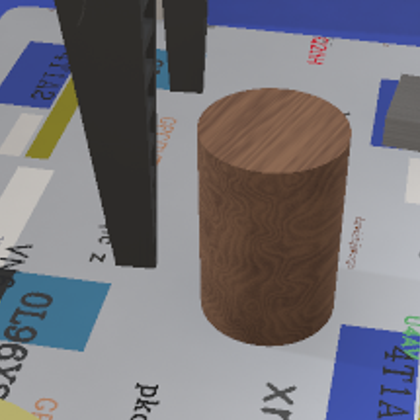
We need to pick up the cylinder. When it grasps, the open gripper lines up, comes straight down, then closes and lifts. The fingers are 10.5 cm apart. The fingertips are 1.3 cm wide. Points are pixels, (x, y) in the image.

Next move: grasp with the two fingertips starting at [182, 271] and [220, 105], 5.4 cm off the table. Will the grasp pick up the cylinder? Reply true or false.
false
